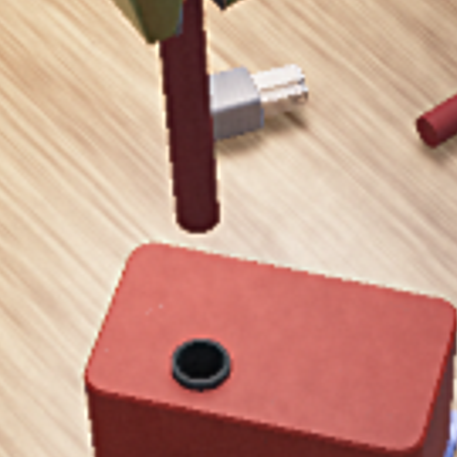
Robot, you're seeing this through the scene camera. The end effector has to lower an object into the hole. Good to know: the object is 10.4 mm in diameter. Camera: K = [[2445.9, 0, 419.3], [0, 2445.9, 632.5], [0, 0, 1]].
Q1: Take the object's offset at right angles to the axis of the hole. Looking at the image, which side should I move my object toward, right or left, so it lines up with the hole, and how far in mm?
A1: Left, 1.6 mm

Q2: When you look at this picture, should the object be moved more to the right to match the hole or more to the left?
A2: left

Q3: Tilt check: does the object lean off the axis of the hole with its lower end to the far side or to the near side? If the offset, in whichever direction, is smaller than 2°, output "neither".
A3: near side

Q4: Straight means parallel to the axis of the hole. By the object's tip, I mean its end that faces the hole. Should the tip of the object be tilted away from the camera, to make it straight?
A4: Yes

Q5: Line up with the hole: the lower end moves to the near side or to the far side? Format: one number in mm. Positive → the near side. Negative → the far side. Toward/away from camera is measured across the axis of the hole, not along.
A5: +1.1

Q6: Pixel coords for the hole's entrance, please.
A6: (200, 360)

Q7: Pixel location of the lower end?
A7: (198, 218)

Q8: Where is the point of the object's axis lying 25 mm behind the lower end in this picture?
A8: (190, 135)

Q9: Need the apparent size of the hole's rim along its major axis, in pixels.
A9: 49 px

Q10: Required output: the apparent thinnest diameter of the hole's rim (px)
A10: 38 px

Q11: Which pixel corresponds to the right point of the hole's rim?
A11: (225, 359)

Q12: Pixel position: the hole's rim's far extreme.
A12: (199, 341)

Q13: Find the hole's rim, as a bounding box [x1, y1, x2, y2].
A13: [176, 341, 224, 379]

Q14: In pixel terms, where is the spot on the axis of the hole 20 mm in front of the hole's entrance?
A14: (197, 308)

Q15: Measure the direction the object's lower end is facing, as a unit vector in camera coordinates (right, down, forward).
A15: [-0.01, 0.61, 0.79]

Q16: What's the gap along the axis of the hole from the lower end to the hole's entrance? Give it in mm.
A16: 50.5 mm

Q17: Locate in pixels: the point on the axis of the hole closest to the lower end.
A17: (191, 222)

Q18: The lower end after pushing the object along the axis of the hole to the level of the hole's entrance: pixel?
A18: (206, 356)
